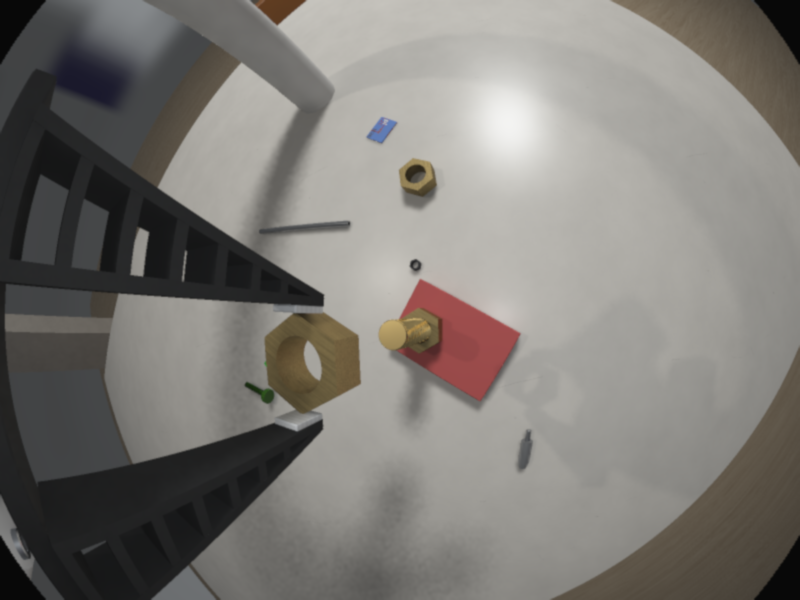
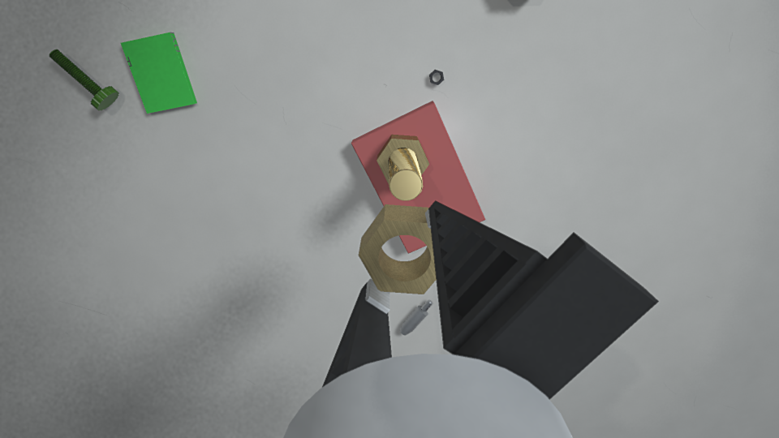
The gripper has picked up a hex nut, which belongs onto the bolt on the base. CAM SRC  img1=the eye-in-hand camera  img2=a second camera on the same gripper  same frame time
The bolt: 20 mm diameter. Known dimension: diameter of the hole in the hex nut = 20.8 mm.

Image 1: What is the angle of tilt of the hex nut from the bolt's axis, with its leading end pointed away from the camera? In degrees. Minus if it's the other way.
0
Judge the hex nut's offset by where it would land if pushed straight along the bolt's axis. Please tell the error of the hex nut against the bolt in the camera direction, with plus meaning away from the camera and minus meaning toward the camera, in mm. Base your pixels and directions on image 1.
+1.4 mm
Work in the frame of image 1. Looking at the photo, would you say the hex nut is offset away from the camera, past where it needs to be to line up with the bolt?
Yes
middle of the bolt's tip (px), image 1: [392, 335]
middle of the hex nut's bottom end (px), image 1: [324, 357]
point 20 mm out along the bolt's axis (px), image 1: [378, 337]
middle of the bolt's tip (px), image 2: [405, 185]
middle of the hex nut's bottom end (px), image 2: [404, 240]
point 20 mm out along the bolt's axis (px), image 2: [407, 195]
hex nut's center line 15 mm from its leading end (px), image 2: [404, 256]
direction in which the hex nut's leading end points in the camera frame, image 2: [0.02, -0.39, 0.92]
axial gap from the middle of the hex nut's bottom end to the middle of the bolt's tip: 71.4 mm
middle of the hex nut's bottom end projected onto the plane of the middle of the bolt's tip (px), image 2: [400, 191]
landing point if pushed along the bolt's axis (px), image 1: [391, 342]
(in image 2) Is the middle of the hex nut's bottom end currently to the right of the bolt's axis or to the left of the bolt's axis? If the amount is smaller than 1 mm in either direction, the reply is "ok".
left
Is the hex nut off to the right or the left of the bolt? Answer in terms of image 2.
It's off to the left.
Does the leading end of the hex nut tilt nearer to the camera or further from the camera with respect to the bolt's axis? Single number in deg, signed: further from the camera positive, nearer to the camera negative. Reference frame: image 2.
-2
